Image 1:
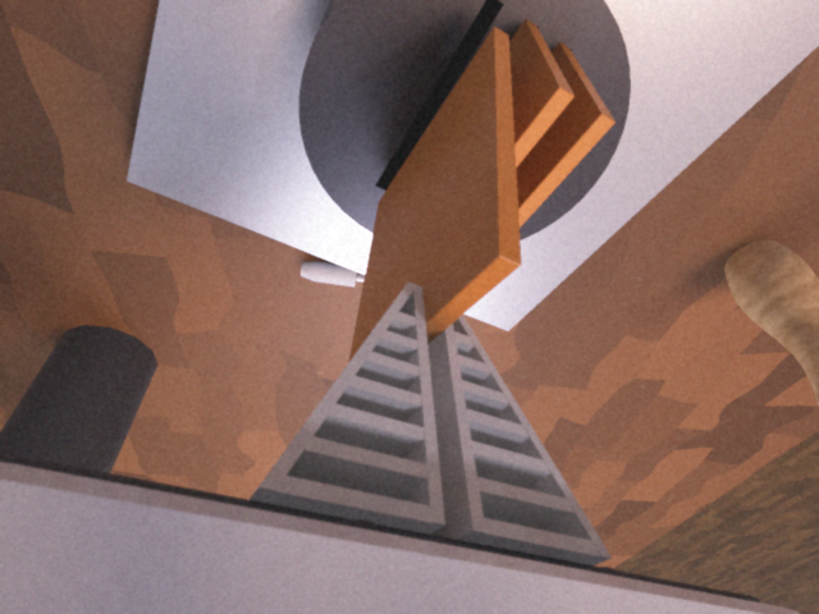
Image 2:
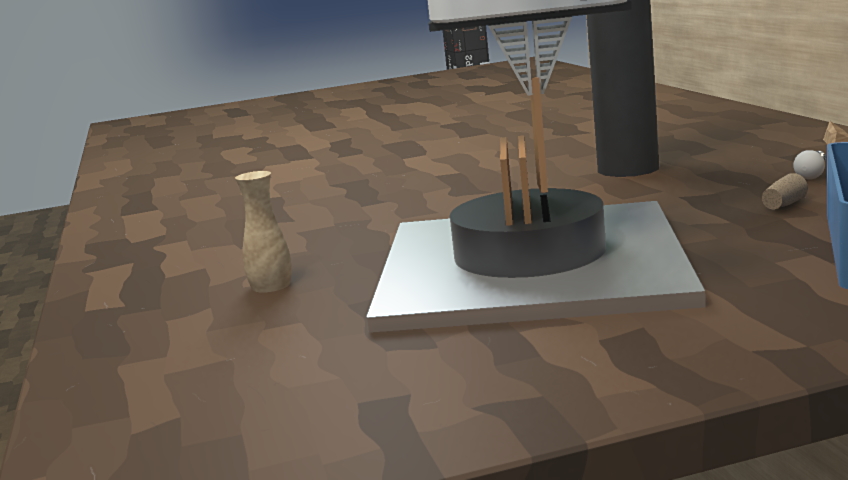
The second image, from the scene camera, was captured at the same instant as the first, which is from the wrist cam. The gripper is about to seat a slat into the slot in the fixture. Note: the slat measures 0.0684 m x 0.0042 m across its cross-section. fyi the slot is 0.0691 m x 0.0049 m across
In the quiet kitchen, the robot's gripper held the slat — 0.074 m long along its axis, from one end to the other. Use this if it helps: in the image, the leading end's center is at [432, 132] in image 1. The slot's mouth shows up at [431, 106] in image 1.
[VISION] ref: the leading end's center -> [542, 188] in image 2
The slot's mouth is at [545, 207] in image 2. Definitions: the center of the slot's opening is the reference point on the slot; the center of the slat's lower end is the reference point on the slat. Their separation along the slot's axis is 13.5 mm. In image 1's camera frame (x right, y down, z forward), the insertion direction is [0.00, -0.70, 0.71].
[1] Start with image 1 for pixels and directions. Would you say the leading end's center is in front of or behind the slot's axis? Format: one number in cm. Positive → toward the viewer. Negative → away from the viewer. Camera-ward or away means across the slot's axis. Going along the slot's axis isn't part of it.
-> -0.15

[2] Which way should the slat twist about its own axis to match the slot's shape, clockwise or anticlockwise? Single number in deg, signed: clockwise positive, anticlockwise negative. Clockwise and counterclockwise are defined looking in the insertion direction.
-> 1

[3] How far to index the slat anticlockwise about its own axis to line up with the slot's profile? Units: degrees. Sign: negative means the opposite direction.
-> -1

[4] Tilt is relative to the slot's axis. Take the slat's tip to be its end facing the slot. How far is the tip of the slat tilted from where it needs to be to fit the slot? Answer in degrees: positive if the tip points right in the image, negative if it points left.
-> +6°

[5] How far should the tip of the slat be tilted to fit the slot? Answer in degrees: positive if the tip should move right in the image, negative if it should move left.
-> -6°

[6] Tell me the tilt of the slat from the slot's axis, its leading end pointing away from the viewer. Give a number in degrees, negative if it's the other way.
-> -8

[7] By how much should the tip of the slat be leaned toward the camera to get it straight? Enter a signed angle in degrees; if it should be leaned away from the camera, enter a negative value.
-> -8°

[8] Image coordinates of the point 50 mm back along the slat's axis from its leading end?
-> [419, 261]

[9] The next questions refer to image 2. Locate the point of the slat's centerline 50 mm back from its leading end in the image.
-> [536, 114]

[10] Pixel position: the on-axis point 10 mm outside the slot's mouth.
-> [544, 193]

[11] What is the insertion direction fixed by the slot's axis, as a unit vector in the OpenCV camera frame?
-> [0.11, 0.95, 0.28]

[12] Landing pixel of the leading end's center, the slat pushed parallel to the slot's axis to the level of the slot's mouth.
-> [543, 207]

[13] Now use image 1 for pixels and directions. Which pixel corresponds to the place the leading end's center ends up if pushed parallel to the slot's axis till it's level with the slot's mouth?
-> [431, 111]
